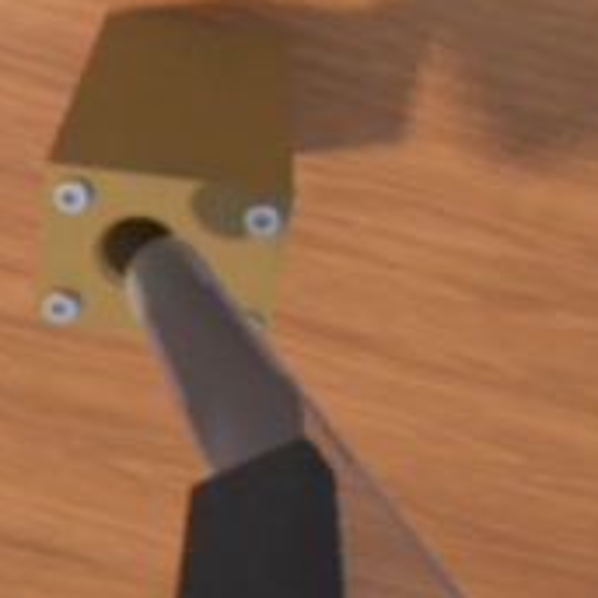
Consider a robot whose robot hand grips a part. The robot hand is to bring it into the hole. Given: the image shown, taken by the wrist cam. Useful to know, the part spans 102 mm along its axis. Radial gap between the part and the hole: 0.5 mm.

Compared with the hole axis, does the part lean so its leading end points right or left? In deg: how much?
left, 12.2 deg
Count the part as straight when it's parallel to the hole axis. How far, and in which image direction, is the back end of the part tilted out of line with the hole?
12.2° to the right
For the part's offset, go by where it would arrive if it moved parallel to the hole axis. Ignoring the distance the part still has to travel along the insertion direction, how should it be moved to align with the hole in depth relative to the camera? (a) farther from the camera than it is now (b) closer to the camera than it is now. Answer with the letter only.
a
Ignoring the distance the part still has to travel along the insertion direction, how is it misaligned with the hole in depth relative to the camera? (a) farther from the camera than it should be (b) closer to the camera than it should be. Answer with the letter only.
b
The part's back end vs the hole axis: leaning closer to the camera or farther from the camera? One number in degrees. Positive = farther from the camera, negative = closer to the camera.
-27.2
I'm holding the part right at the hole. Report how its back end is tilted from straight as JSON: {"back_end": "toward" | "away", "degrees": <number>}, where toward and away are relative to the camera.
{"back_end": "toward", "degrees": 27.2}
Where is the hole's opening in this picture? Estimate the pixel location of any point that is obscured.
[139, 254]
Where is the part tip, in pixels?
[164, 277]
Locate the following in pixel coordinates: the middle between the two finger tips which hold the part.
[324, 568]
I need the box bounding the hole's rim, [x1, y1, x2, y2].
[100, 221, 177, 285]
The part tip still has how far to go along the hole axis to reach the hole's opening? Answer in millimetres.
15 mm
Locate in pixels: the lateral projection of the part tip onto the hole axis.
[126, 314]
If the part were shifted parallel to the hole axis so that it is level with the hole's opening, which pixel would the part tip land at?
[174, 219]
